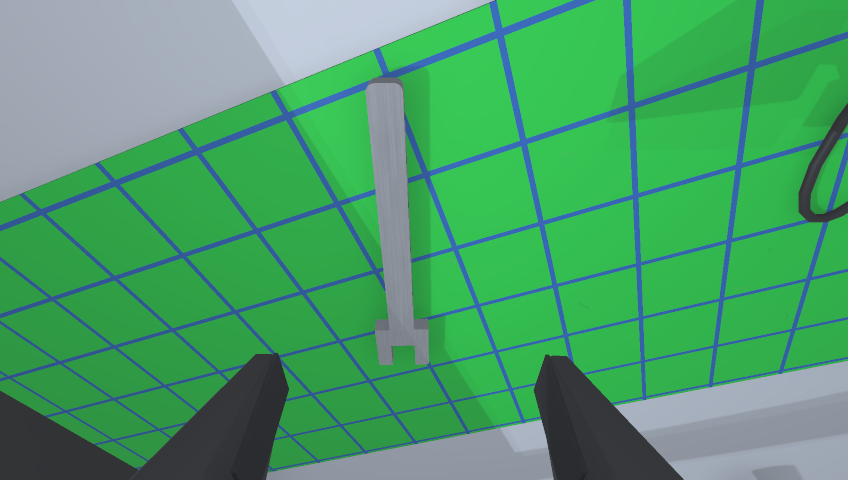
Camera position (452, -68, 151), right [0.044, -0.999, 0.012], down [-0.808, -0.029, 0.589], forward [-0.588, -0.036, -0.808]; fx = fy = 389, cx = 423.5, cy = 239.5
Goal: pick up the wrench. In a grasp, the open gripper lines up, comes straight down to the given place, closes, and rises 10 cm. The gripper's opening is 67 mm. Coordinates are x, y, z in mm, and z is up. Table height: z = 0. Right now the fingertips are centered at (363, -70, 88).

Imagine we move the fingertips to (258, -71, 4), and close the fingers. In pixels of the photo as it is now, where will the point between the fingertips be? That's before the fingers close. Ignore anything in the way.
(411, 357)

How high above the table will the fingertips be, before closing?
4 mm

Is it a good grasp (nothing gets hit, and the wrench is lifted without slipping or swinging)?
Yes.
